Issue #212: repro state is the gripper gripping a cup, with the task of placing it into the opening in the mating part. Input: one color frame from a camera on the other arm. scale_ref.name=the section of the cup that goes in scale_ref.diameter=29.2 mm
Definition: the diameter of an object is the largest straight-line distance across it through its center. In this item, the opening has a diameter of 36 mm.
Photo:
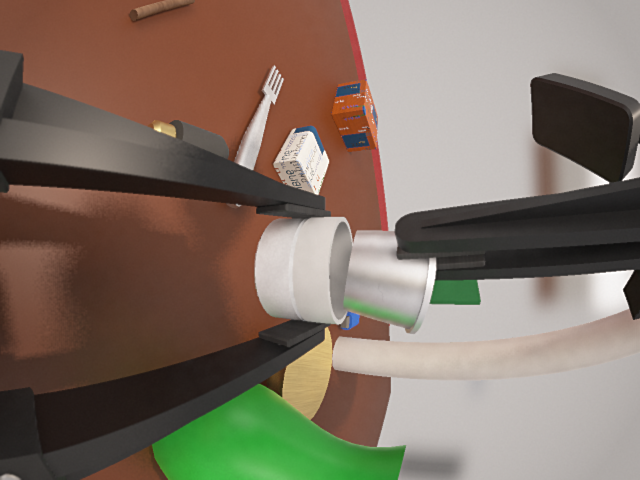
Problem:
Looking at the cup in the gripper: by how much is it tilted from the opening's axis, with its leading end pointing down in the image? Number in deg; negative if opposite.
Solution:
-8
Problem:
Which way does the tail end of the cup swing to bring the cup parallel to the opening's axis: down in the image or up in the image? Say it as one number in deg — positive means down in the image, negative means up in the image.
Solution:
-8
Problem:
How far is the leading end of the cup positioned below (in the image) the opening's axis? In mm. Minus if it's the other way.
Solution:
-0.2
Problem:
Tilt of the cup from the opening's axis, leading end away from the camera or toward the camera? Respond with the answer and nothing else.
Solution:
Toward
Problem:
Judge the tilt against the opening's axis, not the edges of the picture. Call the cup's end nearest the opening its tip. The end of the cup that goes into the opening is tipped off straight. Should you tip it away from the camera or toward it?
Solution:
away
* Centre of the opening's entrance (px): [343, 270]
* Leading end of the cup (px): [351, 270]
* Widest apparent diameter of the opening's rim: 98 px
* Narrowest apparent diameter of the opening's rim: 24 px
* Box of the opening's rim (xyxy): [329, 221, 353, 319]
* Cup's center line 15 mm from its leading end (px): [392, 276]
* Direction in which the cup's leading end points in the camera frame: [-0.97, -0.15, 0.20]
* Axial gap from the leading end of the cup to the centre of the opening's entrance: 3.0 mm
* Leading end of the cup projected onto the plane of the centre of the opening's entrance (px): [343, 269]
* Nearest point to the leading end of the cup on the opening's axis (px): [351, 270]
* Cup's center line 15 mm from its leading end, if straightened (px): [392, 271]
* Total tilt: 11 degrees
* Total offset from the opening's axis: 0.3 mm
